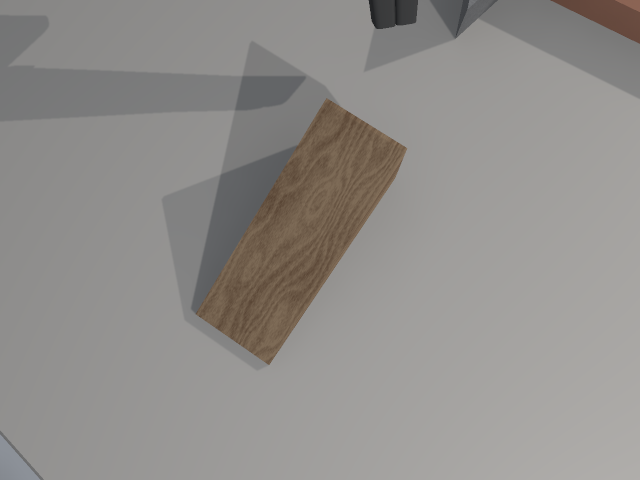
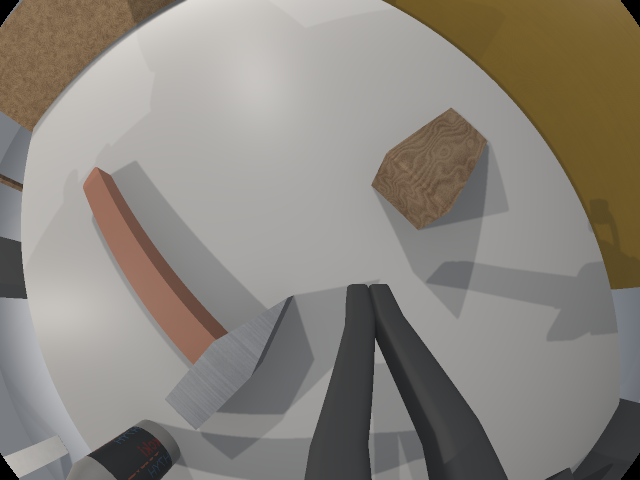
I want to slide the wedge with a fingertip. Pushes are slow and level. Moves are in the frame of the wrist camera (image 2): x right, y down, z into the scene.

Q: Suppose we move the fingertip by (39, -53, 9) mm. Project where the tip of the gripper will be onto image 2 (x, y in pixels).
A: (431, 190)

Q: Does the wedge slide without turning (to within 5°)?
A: Yes.

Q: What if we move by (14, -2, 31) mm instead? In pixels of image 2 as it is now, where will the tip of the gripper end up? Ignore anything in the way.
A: (379, 280)

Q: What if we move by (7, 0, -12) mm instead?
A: (388, 300)
